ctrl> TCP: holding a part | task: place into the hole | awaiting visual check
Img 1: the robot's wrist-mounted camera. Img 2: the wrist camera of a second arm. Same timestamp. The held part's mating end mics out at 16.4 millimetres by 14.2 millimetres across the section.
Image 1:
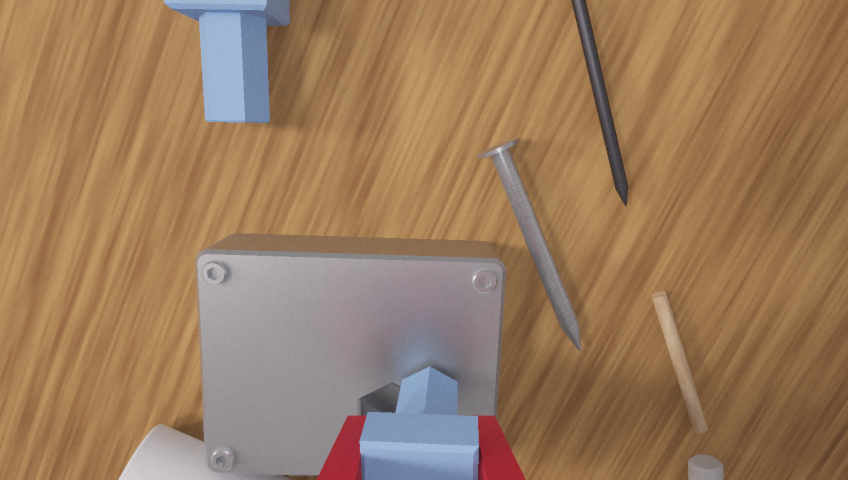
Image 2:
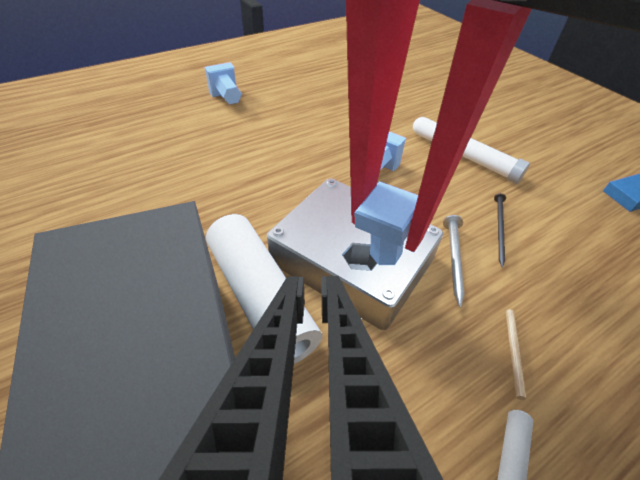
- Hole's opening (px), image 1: (391, 418)
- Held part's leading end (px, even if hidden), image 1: (429, 393)
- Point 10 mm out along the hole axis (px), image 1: (389, 439)
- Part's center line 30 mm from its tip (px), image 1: (421, 472)
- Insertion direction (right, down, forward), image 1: [0.00, -0.21, 0.98]
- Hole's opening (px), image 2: (361, 256)
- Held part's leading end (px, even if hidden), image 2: (386, 254)
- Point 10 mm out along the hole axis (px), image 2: (364, 243)
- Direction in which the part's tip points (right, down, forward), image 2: [0.08, 0.64, 0.76]
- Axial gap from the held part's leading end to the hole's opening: 1 mm
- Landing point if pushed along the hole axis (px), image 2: (385, 255)
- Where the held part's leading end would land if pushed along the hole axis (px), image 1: (429, 392)

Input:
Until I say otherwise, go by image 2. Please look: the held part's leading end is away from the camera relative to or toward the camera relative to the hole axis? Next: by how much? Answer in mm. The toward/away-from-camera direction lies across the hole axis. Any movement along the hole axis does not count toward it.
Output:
Away, 4 mm

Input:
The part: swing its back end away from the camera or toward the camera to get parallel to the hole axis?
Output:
Away

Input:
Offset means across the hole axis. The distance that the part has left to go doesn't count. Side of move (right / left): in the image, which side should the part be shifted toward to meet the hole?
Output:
Left

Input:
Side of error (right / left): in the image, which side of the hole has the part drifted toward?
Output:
Right

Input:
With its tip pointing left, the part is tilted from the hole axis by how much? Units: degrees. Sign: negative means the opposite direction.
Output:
-5.8

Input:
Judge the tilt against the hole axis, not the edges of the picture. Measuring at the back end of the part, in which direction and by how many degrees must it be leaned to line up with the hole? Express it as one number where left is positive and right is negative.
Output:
-5.8°

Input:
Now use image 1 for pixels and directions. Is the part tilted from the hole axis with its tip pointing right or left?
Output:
Right

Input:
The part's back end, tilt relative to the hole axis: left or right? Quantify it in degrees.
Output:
Left, 4.1 deg
